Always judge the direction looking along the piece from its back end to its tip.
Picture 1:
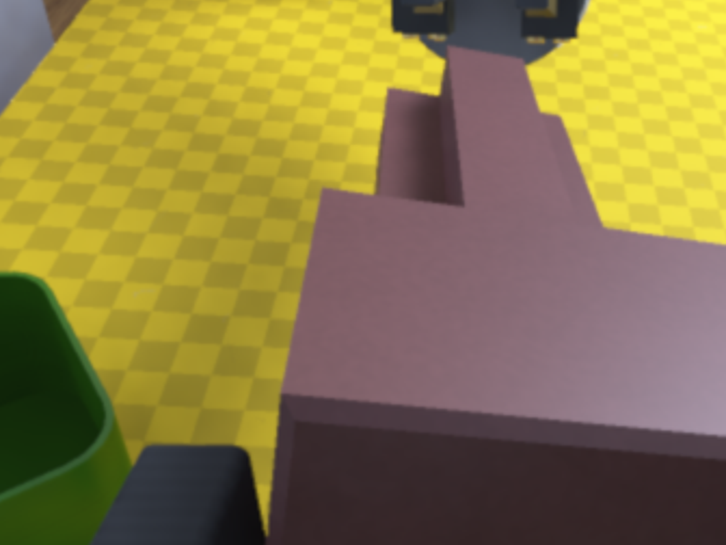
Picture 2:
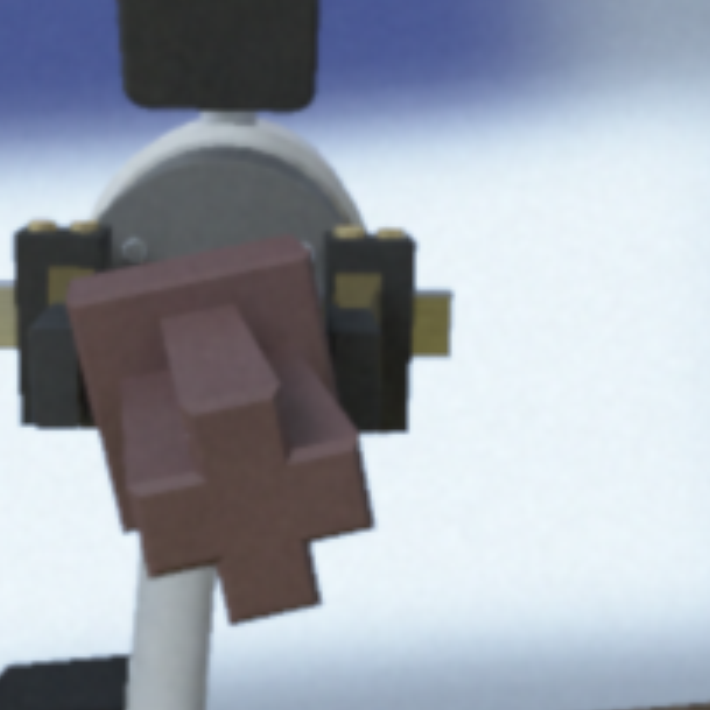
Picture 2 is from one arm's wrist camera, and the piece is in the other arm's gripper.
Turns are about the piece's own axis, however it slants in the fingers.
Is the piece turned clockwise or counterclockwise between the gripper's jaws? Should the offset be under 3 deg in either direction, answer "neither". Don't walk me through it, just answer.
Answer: Clockwise
